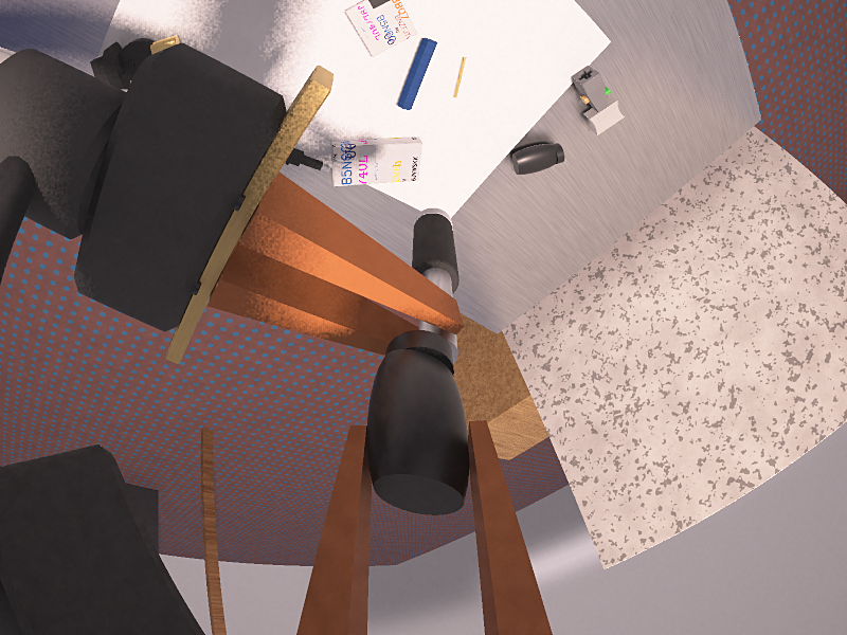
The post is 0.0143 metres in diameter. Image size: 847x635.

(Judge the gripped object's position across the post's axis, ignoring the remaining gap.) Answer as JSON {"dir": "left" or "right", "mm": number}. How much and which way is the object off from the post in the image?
{"dir": "left", "mm": 6.7}
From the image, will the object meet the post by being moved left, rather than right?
No
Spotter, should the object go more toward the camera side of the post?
No
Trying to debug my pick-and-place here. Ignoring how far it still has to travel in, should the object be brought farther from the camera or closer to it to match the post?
Farther
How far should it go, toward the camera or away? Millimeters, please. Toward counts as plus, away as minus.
-2.6 mm
